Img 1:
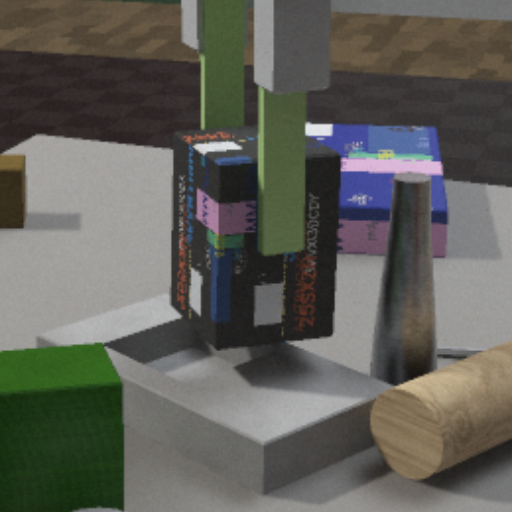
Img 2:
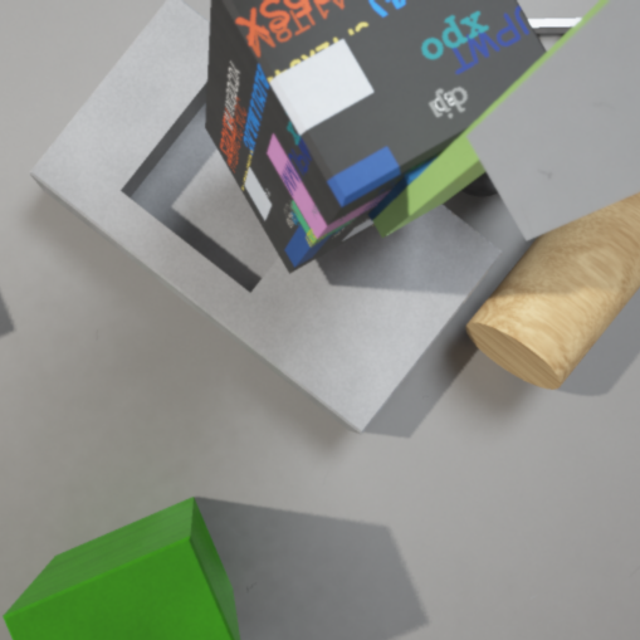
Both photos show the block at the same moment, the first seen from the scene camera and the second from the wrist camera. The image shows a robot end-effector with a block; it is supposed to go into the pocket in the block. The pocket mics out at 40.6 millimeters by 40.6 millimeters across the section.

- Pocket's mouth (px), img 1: (190, 346)
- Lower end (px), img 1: (249, 322)
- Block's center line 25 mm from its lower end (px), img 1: (252, 247)
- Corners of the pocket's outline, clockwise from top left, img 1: (100, 344), (193, 313), (280, 349), (186, 384)
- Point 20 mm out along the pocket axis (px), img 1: (190, 288)
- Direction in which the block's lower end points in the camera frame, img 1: [0.00, 0.96, 0.27]
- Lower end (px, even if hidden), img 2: (319, 161)
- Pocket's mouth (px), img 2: (236, 177)
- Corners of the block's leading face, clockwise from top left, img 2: (210, 130), (347, 53), (427, 190), (290, 269)
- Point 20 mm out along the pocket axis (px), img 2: (240, 149)
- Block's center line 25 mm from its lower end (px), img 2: (342, 118)
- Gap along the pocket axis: 9.4 mm
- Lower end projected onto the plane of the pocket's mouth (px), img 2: (313, 173)
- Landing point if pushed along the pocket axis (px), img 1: (249, 349)
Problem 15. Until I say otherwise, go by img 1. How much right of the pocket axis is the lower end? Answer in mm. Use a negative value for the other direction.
18.8
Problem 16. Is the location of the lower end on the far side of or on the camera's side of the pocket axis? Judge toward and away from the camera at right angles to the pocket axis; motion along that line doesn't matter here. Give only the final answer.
Camera's side
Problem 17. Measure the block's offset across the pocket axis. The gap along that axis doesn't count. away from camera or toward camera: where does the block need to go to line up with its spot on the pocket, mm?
away from camera, 1.5 mm
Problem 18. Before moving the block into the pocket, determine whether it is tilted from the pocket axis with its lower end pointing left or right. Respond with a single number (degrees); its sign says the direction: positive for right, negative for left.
-1
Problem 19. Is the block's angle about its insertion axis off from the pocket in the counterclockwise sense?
No.
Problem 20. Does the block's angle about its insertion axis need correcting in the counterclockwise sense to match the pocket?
Yes.
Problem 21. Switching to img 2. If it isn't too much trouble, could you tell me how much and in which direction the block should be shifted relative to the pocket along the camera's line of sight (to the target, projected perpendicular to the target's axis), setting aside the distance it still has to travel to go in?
7.0 mm toward the camera
